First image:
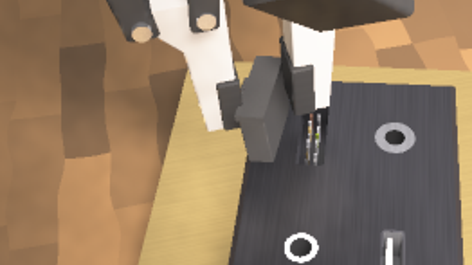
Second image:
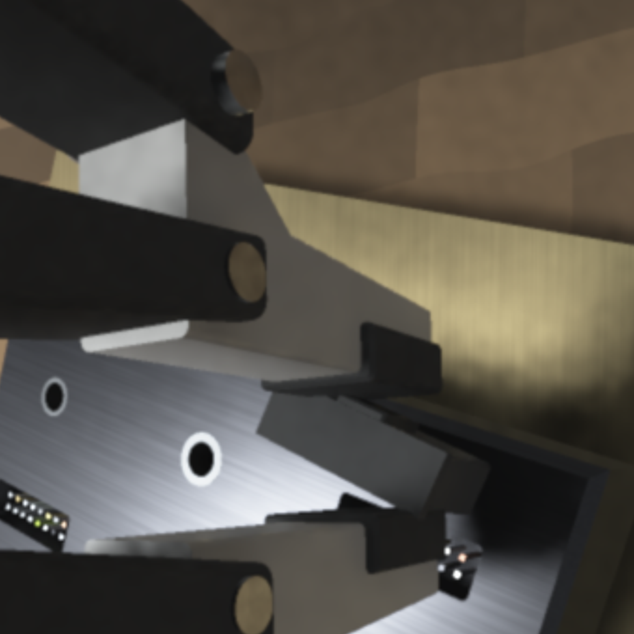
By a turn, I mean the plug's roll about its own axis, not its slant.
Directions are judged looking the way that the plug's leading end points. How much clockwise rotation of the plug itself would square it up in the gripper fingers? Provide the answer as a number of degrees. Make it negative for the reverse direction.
-25.8
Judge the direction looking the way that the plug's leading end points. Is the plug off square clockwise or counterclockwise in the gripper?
Clockwise
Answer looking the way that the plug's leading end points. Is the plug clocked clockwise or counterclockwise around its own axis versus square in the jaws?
Clockwise
